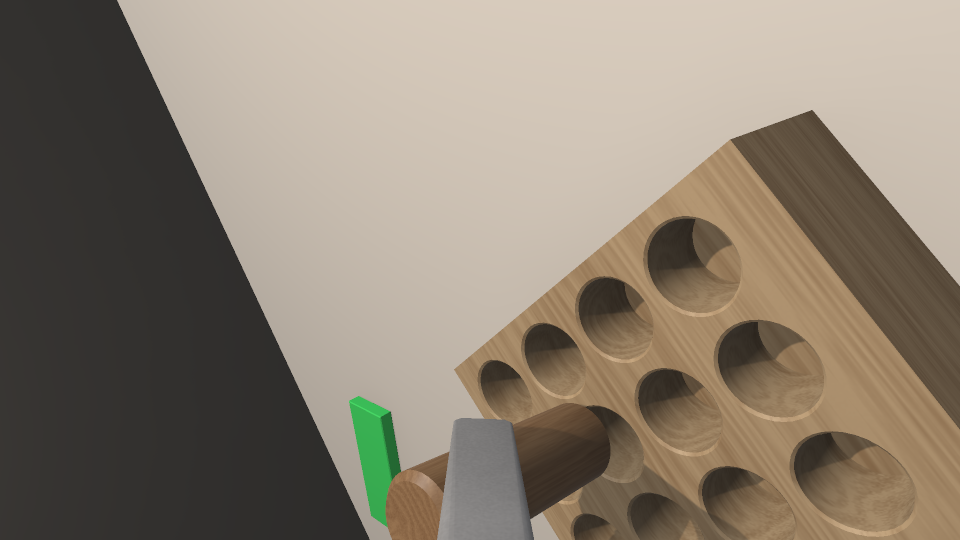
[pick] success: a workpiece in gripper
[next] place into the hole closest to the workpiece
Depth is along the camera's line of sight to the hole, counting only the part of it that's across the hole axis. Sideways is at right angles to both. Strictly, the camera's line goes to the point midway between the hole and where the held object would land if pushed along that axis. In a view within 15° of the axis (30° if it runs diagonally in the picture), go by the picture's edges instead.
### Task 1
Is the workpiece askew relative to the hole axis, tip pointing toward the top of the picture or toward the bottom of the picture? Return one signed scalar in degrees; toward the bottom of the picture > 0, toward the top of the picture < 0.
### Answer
6
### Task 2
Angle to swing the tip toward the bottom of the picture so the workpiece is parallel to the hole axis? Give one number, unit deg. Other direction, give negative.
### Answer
-6
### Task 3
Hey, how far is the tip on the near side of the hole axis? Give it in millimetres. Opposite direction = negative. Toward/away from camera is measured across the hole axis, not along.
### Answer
-4
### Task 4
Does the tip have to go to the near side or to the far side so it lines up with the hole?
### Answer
near side
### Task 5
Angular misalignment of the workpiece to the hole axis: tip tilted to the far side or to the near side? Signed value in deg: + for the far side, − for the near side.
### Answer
12
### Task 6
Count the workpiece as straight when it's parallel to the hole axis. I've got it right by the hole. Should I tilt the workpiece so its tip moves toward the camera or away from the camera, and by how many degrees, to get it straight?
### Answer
Tip toward the camera, 12°
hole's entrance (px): [607, 444]
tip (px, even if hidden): [579, 439]
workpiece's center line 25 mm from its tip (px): [531, 464]
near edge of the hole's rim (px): [629, 426]
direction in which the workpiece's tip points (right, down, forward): [0.67, -0.08, 0.74]
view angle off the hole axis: 47°
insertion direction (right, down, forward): [0.69, -0.29, 0.66]
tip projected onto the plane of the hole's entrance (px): [587, 433]
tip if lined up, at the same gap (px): [599, 451]
